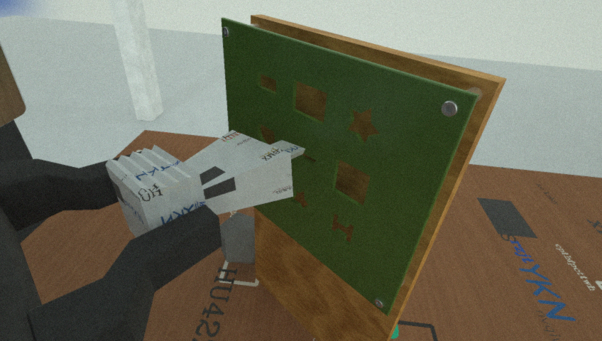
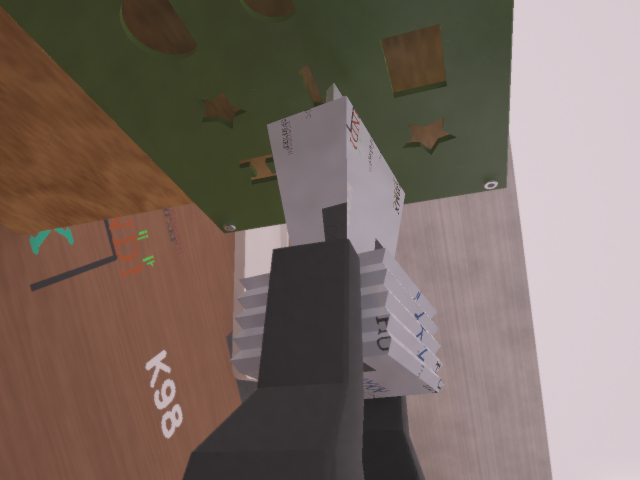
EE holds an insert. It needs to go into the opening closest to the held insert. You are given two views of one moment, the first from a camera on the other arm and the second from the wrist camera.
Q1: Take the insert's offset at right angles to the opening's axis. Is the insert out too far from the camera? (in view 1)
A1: No
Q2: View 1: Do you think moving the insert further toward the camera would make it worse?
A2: Yes
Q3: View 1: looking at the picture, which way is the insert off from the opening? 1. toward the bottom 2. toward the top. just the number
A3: 2
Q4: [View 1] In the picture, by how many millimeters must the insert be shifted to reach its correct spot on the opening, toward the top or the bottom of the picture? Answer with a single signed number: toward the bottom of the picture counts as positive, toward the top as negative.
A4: +6 mm
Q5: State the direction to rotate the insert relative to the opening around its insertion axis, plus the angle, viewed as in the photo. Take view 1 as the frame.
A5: clockwise, 9°
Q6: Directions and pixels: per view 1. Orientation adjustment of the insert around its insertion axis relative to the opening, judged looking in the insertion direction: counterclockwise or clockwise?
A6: clockwise
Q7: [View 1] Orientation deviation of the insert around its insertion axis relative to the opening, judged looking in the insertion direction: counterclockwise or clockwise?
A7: counterclockwise
